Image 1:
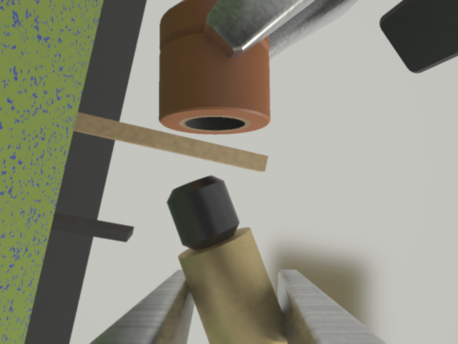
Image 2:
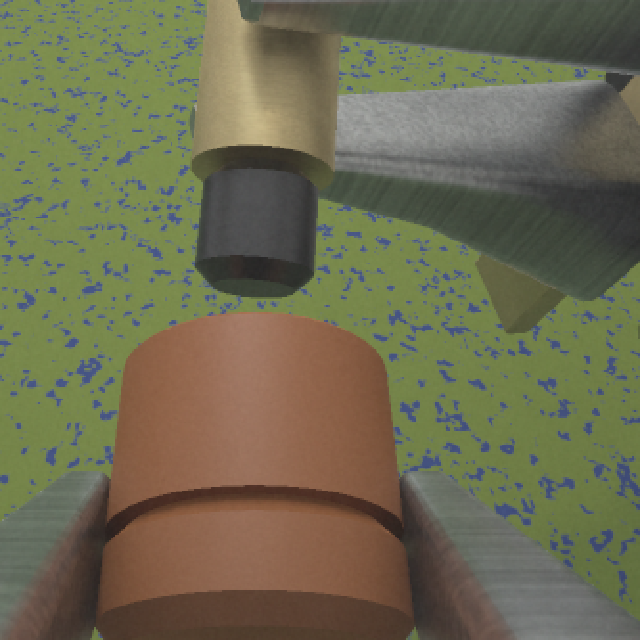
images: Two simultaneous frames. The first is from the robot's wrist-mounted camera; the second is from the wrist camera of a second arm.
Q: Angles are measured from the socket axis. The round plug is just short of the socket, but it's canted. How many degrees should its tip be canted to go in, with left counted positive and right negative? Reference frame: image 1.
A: -20°
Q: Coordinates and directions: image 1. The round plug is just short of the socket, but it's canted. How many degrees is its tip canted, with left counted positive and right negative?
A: +20°
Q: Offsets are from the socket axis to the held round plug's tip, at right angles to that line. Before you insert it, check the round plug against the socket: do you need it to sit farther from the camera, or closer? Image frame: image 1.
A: Farther
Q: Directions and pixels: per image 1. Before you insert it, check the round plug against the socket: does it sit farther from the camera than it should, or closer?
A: Closer
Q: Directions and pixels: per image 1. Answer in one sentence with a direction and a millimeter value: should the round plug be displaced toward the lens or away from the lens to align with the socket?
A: It should be displaced 1 mm away from the lens.
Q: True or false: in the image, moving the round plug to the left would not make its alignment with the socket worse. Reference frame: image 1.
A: False
